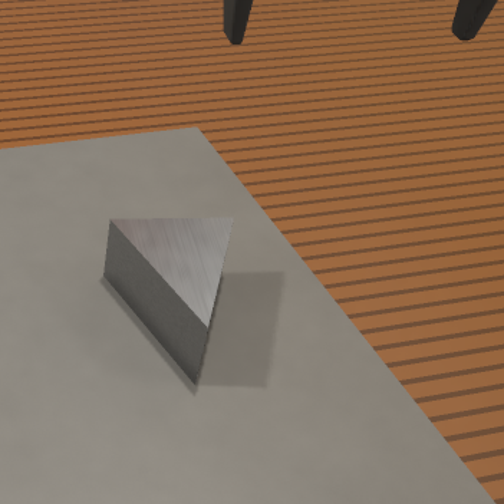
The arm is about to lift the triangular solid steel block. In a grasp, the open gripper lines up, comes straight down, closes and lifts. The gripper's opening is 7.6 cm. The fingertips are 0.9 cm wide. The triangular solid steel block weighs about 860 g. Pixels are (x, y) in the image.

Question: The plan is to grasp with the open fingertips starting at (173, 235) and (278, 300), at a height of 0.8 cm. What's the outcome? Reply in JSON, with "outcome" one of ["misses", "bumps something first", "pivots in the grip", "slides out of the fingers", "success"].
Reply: {"outcome": "slides out of the fingers"}
